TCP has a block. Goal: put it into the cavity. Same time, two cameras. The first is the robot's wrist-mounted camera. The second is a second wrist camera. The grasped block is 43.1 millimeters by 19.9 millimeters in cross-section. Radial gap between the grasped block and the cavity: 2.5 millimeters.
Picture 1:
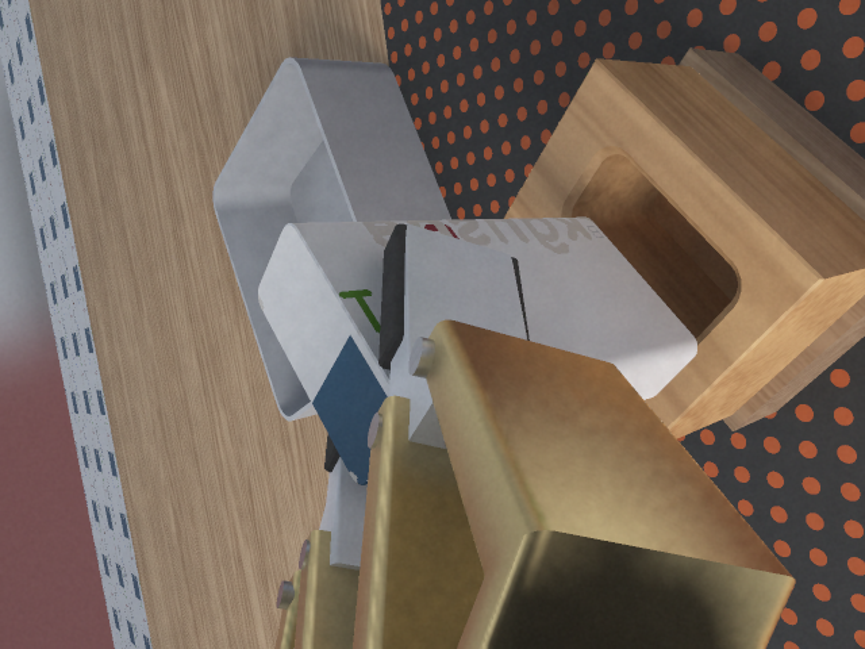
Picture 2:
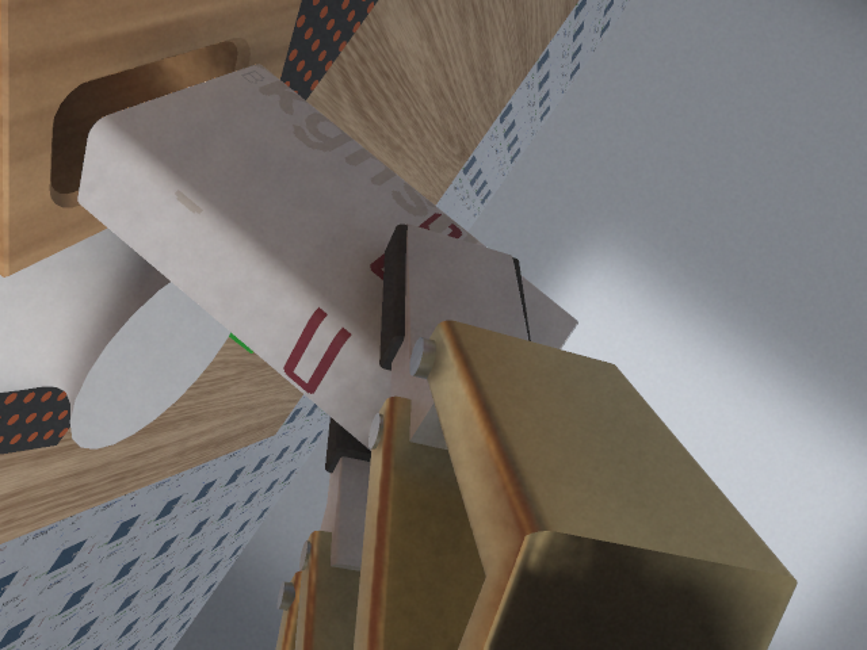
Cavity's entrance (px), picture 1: (641, 248)
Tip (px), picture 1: (615, 305)
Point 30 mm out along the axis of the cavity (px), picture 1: (556, 262)
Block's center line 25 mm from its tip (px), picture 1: (545, 315)
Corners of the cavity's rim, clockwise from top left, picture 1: (608, 144), (743, 284), (676, 356), (559, 219)
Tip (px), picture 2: (176, 129)
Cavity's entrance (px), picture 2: (159, 119)
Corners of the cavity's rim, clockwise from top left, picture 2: (63, 97), (248, 41), (227, 134), (57, 208)
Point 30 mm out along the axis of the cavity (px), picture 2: (272, 201)
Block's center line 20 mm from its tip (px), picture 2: (257, 196)
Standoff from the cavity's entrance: 11.6 mm
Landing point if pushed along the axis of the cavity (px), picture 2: (130, 95)
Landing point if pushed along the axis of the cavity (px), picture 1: (645, 298)
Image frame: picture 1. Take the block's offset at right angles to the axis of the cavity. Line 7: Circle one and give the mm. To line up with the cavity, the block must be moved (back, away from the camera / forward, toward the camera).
Forward, toward the camera, 1.6 mm
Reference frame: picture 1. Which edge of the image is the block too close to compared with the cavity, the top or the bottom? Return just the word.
bottom
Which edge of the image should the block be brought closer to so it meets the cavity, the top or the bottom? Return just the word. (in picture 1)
top
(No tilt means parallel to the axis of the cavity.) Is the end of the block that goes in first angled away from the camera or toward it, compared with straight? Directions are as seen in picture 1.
away
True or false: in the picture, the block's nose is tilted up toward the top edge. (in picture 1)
False
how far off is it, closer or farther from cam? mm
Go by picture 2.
closer, 12.1 mm
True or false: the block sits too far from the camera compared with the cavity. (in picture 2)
False
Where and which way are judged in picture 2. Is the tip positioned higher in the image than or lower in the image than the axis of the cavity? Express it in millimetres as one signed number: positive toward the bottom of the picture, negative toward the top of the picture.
-0.3
